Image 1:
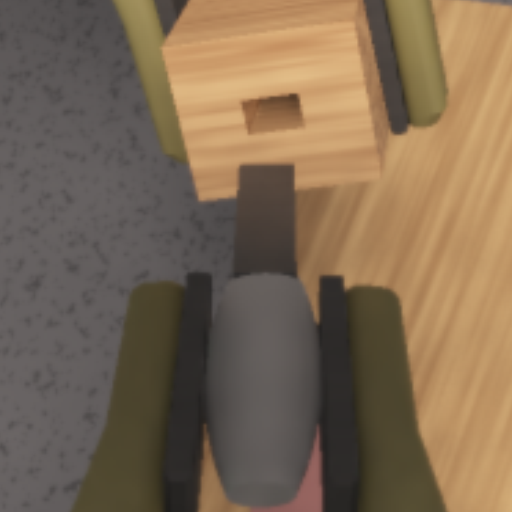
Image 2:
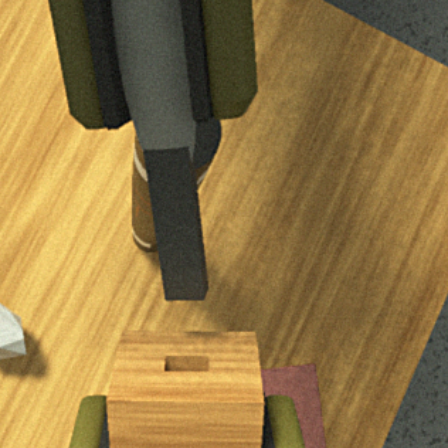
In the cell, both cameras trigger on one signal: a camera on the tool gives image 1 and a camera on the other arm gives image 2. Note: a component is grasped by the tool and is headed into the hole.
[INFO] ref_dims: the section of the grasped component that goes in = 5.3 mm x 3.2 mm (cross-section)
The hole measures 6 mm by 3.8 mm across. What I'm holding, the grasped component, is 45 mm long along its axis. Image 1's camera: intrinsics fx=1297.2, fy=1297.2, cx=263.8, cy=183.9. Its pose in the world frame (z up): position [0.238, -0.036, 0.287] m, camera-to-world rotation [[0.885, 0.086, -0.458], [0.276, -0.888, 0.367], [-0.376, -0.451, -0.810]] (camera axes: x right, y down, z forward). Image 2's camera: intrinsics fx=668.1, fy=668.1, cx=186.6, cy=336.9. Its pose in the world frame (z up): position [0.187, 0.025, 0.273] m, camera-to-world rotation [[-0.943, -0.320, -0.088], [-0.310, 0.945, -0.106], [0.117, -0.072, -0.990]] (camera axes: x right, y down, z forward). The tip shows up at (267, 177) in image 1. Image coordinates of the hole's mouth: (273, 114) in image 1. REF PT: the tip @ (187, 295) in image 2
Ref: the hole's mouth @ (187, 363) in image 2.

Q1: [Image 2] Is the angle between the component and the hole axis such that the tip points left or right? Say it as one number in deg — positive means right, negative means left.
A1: 7

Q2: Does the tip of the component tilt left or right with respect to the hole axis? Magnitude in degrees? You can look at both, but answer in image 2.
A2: Right, 7°

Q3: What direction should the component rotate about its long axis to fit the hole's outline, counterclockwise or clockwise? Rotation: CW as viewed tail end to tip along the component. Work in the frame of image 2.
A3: Counterclockwise

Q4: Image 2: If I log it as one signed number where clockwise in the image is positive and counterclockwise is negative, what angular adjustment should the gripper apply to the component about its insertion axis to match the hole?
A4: -10°

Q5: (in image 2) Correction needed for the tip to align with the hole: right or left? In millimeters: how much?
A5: 0.0 mm

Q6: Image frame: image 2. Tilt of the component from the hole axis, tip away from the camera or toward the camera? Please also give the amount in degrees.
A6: Toward, 3°

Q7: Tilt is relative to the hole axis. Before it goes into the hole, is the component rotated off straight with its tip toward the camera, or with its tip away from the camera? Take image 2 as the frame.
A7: It's rotated with its tip toward the camera.

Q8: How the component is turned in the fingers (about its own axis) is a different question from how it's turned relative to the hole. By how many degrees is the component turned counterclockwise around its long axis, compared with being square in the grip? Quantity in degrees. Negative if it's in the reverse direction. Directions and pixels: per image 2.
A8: 3

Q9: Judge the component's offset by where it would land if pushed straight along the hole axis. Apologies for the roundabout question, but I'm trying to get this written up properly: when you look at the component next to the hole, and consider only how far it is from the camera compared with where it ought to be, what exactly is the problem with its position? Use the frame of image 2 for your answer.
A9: It's too far from the camera
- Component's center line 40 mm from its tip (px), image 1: (261, 449)
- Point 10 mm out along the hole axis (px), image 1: (259, 156)
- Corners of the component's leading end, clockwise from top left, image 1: (239, 163), (294, 162), (295, 191), (240, 192)
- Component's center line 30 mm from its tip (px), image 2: (155, 51)
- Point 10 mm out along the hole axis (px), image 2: (186, 297)
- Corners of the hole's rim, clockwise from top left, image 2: (165, 355), (209, 356), (209, 371), (164, 371)
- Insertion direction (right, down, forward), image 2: [0.00, 0.86, 0.51]
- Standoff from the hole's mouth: 8.8 mm
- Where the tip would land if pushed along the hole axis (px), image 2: (187, 352)
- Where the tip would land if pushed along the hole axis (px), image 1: (278, 139)
